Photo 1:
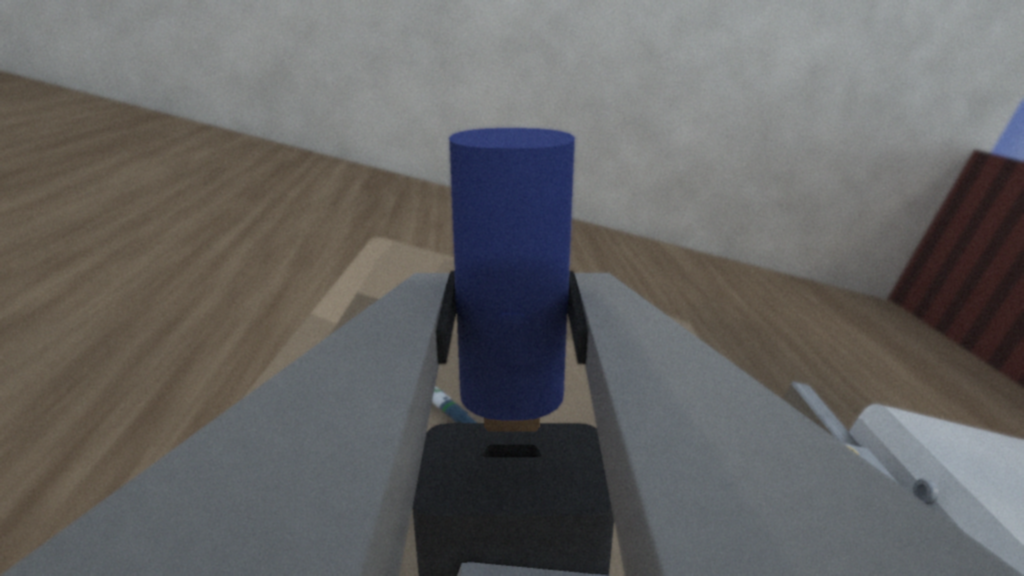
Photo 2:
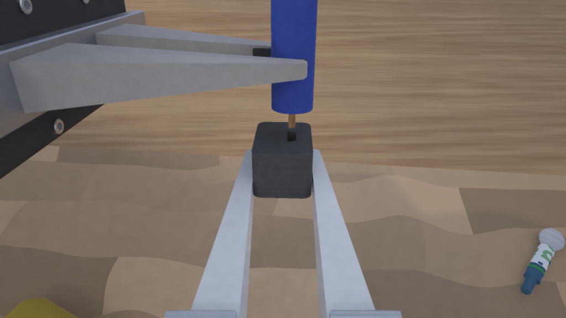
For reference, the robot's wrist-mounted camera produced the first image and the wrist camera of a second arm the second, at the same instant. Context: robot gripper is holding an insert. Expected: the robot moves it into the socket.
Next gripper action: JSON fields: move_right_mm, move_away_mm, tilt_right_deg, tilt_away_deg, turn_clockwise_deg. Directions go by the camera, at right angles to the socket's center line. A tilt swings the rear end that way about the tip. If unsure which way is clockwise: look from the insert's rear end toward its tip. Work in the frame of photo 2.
{"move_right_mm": 0.0, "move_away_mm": 0.0, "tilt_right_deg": 0, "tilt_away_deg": 0, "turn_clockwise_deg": 0}
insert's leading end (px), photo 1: (511, 427)
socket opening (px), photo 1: (512, 450)
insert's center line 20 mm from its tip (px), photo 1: (511, 315)
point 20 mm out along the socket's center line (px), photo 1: (512, 343)
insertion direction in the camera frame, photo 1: [0.00, 0.91, 0.41]
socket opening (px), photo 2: (291, 136)
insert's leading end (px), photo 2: (291, 124)
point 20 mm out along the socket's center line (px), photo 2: (292, 83)
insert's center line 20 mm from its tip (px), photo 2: (292, 69)
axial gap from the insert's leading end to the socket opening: 0.48 cm
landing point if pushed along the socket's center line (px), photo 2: (291, 136)
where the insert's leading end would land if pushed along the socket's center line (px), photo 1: (511, 450)
